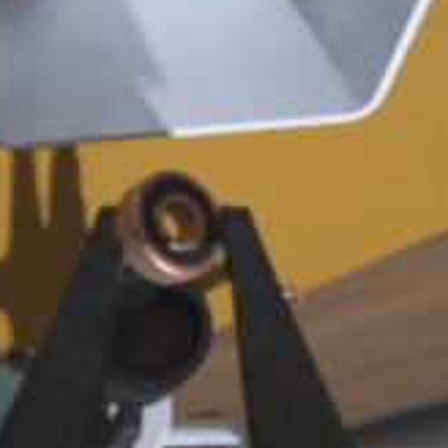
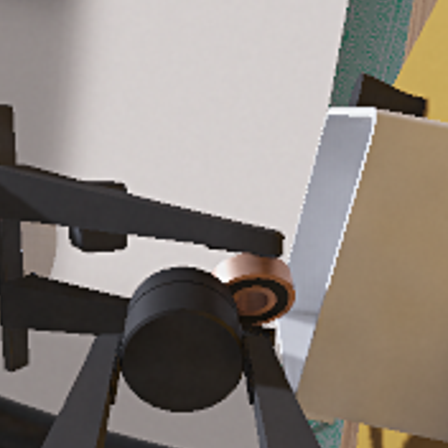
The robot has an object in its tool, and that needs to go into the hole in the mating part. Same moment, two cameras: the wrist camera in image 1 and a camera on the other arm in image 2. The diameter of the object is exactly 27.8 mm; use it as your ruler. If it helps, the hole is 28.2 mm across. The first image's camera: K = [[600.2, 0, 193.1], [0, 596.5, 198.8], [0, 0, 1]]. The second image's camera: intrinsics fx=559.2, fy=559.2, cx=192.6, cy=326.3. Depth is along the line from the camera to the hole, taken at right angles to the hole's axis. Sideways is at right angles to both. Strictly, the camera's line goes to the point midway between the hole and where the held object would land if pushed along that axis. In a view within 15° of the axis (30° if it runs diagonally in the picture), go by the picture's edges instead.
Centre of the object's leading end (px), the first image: (161, 231)
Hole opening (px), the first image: (148, 323)
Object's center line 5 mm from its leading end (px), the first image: (172, 225)
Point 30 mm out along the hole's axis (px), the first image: (170, 284)
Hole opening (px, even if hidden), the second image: (182, 316)
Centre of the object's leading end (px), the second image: (252, 301)
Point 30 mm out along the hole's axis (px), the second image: (183, 275)
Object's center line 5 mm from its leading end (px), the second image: (250, 290)
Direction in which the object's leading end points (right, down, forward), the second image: [0.06, 0.81, -0.59]
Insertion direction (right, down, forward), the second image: [0.01, 0.51, -0.86]
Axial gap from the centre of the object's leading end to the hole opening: 7.7 mm
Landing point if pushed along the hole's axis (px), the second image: (255, 313)
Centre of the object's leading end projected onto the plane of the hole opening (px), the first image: (156, 242)
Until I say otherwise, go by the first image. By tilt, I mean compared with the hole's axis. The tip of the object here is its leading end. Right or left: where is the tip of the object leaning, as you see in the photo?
left
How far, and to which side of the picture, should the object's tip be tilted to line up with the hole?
23° to the right
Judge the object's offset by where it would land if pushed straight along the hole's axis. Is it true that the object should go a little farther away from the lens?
No
